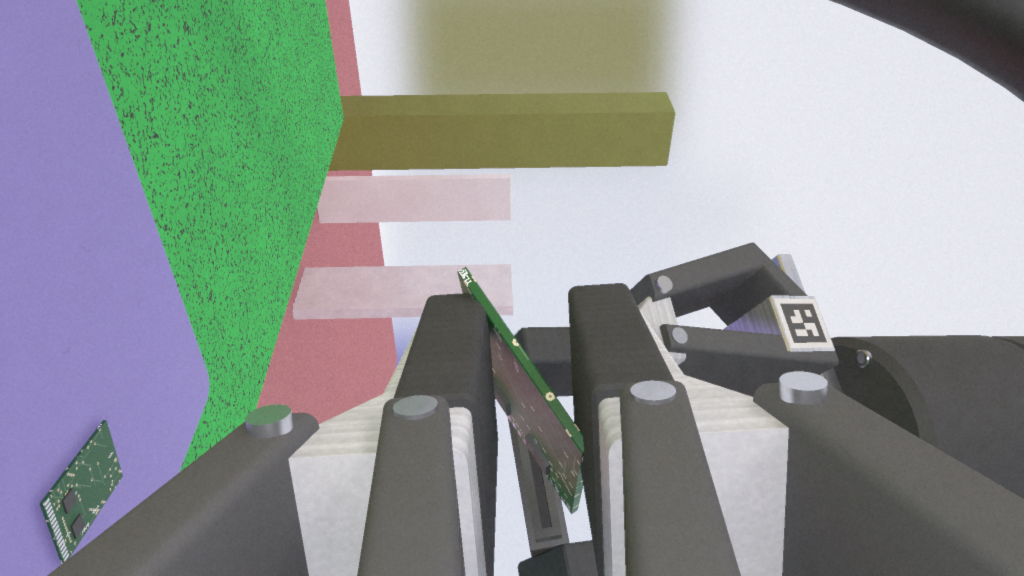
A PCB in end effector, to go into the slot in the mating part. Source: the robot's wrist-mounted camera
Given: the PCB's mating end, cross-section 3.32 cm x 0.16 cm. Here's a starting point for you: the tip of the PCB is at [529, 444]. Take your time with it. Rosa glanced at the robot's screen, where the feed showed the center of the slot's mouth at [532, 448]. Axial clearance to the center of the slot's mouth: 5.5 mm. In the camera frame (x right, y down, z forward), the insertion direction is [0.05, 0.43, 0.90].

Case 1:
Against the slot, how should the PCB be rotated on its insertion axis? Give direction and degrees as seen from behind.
Clockwise 23.1°
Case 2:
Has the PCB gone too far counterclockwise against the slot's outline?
Yes
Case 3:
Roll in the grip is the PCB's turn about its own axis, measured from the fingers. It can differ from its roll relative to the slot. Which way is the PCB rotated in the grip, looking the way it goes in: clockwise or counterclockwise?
counterclockwise
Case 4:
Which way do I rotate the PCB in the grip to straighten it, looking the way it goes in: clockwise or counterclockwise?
clockwise
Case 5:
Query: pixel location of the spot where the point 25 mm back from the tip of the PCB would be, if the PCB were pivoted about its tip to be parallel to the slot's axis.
[526, 412]
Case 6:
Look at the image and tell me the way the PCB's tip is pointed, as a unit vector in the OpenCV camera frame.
[0.05, 0.43, 0.90]
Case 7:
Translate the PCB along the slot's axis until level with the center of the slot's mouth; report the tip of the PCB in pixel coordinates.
[530, 450]
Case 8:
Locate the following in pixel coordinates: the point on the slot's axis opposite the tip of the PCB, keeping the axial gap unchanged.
[532, 442]
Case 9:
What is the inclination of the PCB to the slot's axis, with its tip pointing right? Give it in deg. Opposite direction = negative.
0.0
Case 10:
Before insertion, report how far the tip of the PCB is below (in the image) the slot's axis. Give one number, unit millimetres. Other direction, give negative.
+0.4
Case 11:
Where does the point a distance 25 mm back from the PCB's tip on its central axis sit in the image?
[526, 412]
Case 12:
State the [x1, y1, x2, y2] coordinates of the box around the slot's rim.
[515, 374, 552, 528]
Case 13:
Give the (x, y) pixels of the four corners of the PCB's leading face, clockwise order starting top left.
[485, 383], [491, 379], [577, 510], [571, 514]
